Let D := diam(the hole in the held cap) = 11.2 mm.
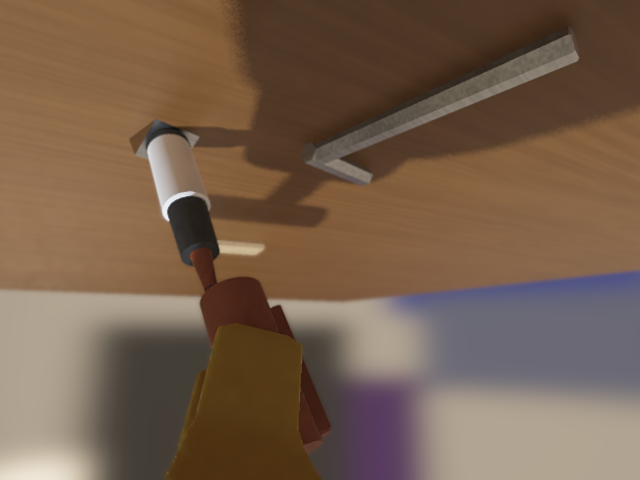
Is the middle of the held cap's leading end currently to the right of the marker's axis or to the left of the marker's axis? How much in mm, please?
3.9 mm right
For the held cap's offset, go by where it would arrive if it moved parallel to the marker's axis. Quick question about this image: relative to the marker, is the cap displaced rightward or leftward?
It's displaced rightward.
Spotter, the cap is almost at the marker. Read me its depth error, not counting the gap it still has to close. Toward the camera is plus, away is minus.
-1.6 mm
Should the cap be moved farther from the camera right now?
No
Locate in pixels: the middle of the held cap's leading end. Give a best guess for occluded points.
[231, 294]
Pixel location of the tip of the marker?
[211, 288]
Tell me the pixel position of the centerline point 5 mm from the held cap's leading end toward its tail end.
[237, 312]
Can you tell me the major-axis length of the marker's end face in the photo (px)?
14
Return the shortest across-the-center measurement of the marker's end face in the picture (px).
7
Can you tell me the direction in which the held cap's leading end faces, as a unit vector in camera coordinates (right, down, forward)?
[-0.41, -0.74, 0.54]
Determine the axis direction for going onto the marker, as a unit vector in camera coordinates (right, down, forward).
[-0.41, -0.74, 0.54]
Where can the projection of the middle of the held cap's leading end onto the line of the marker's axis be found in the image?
[213, 297]
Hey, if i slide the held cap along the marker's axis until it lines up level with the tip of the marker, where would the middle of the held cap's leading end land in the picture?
[228, 286]
